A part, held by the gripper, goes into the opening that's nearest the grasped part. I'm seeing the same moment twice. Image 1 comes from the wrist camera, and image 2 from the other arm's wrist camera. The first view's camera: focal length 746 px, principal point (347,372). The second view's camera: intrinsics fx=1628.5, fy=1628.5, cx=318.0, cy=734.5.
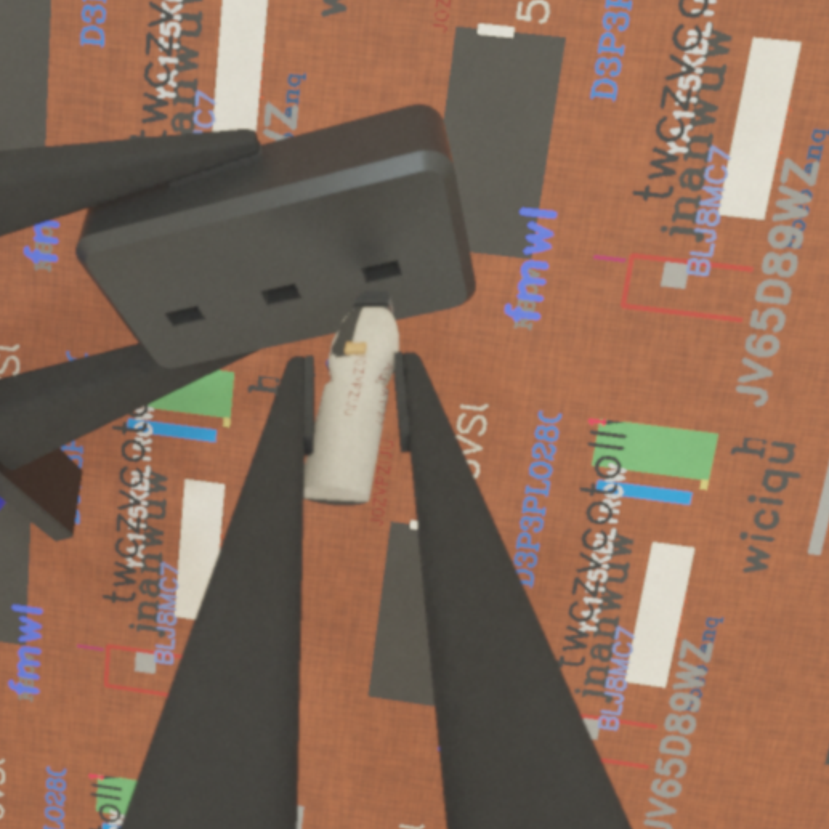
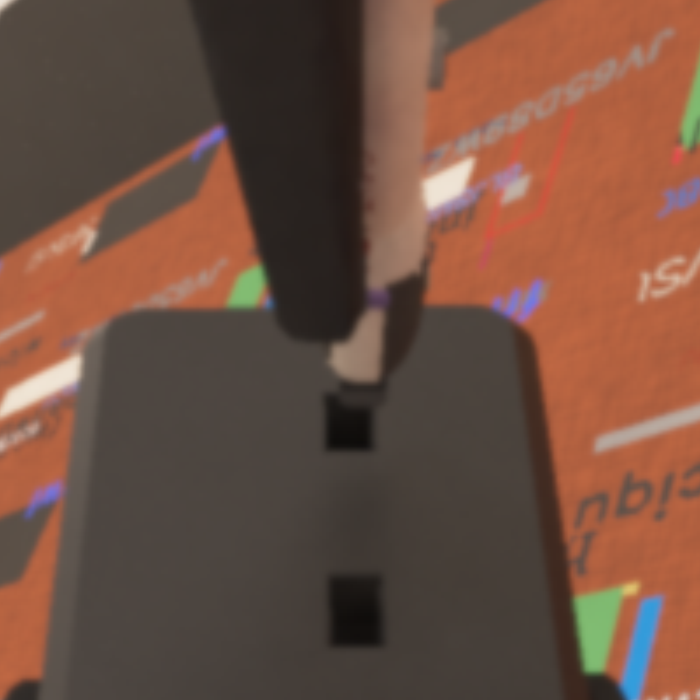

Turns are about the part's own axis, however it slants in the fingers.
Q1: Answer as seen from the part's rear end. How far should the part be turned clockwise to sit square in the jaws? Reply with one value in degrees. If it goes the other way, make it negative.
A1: 12
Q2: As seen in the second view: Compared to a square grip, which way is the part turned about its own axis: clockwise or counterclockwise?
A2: counterclockwise
